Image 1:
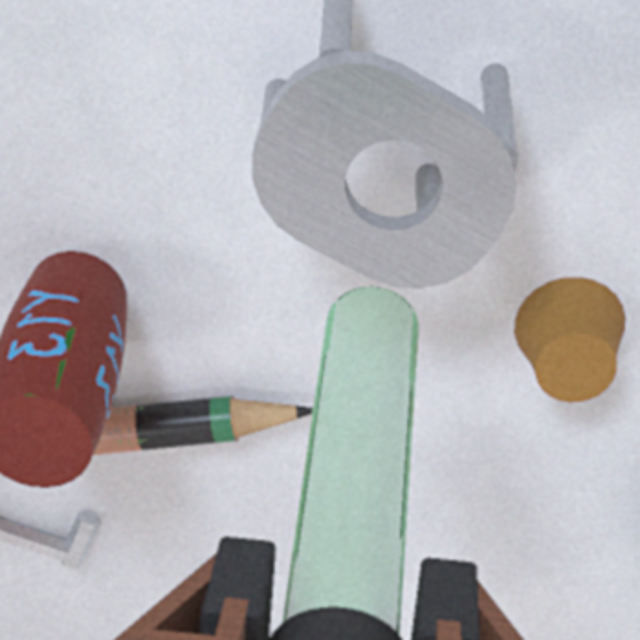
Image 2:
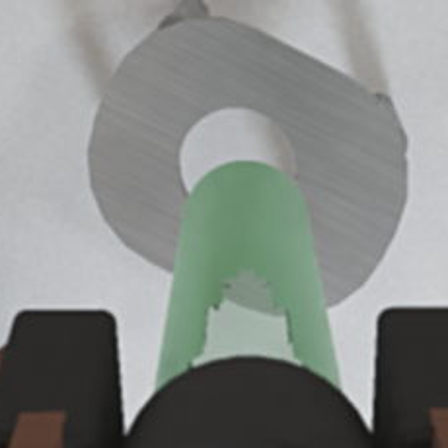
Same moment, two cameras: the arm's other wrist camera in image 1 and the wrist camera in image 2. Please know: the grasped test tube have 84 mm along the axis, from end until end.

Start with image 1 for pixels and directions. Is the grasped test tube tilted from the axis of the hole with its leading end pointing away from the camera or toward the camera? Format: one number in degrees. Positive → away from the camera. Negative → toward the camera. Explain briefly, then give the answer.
Leading end at (372, 324)
50 mm back along its center line: (349, 542)
If it were straight, that would be at (367, 546)
The difference has a component of 3.4 px toward the camera
At about 6.28 px/mm, that's 3.4 / 6.28 = 0.5 mm
Its rear end leans asin(0.5 / 50) = 1° that way, so its leading end points away from the camera
Answer: 1
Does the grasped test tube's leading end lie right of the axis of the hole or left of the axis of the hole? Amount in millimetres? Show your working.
Leading end at (372, 324), hole at (393, 186)
Gap along the axis ≈ 39.6 mm
Pushed straight in, it lands at (375, 193)
Its miss has a component of 17.7 px left
Scale that way ≈ 6.11 px/mm
Offset = 17.7 / 6.11 = 2.9 mm
Answer: left, 2.9 mm
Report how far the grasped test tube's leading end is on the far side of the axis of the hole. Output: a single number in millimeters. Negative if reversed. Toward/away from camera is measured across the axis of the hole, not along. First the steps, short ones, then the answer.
Leading end at (372, 324), hole at (393, 186)
Gap along the axis ≈ 39.6 mm
Pushed straight in, it lands at (375, 193)
Its miss has a component of 7.8 px away from the camera
Scale that way ≈ 5.61 px/mm
Offset = 7.8 / 5.61 = 1.4 mm
Answer: 1.4
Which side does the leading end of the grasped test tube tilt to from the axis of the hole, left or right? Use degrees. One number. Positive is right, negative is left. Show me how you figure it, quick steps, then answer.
Leading end at (372, 324)
50 mm back along its center line: (349, 542)
If it were straight, that would be at (367, 546)
The difference has a component of 17.1 px left
At about 8.24 px/mm, that's 17.1 / 8.24 = 2.1 mm
Its rear end leans asin(2.1 / 50) = 2° that way, so its leading end points right
Answer: 2
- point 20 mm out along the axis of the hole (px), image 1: (393, 247)
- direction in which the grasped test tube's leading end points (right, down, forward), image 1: [0.05, -0.67, 0.74]
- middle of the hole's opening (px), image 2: (236, 170)
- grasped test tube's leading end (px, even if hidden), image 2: (245, 223)
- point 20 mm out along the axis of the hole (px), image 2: (229, 201)
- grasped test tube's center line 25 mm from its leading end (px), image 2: (246, 284)
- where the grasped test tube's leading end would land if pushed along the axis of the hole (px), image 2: (257, 158)
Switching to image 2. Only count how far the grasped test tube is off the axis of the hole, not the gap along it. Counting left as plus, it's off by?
-2.8 mm
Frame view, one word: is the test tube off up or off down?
up
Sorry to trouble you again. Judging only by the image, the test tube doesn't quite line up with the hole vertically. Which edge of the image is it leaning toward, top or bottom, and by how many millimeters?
Top, 1.6 mm
